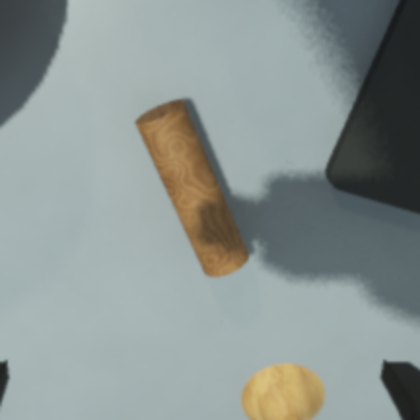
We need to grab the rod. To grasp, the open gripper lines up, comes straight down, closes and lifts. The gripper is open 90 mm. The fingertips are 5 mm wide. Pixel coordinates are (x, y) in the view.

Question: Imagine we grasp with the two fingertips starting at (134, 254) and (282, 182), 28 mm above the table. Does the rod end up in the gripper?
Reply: No.
